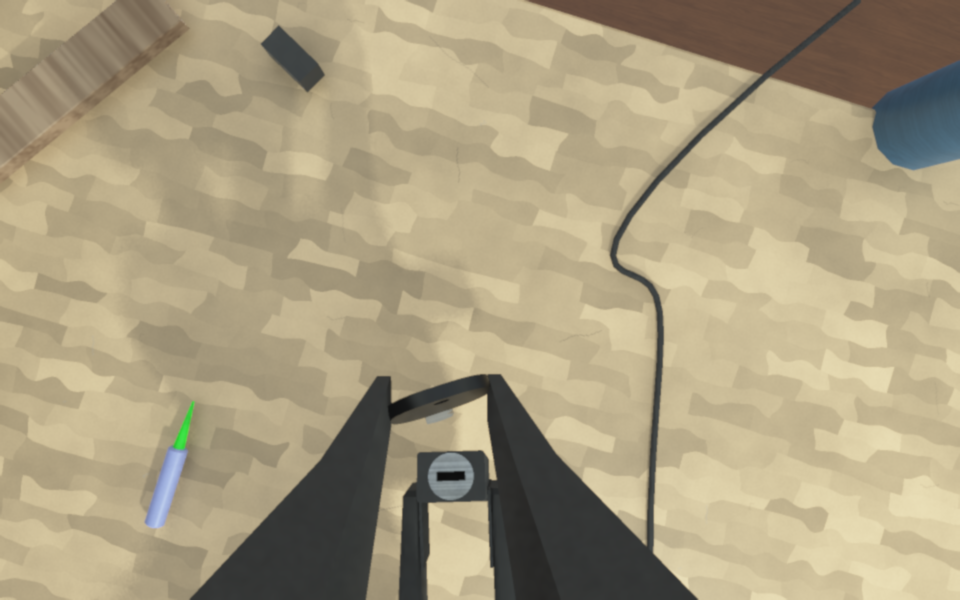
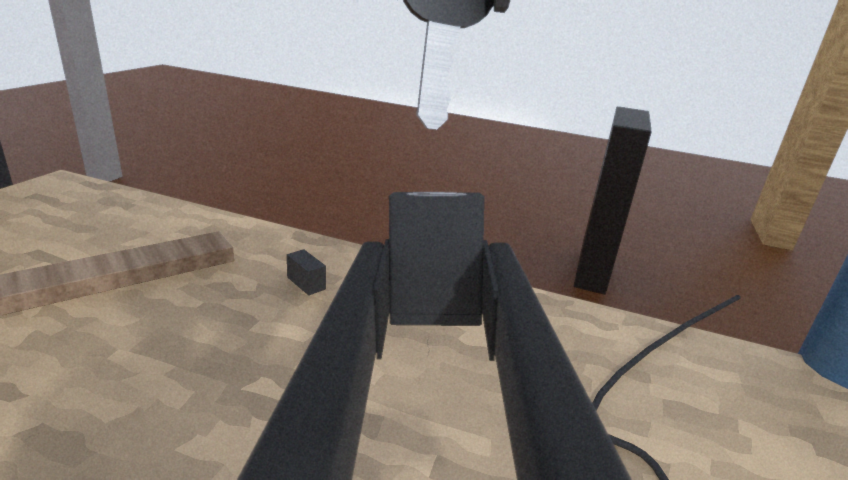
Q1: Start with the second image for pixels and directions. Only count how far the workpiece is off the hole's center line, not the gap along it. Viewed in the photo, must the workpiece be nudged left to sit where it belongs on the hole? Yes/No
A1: No

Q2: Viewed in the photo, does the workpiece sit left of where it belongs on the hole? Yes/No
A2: Yes

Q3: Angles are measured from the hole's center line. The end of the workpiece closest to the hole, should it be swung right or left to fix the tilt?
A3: It should be swung right.

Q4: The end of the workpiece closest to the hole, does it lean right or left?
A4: It leans left.

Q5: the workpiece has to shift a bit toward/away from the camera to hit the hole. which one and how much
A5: toward, 16.4 mm

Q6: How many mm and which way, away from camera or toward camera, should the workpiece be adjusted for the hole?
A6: 16.4 mm toward the camera.

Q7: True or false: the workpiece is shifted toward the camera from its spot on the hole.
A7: False
